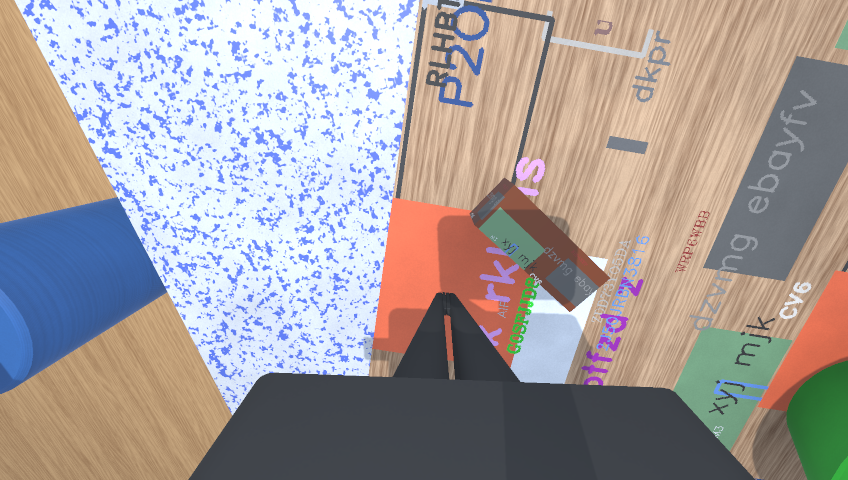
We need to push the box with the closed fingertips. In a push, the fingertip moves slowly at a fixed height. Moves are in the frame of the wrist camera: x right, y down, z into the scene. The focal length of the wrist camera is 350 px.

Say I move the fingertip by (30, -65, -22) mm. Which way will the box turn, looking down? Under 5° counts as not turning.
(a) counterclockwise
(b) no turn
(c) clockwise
c

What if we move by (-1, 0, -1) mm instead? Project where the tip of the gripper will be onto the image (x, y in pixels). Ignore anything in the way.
(443, 295)

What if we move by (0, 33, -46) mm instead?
(452, 398)
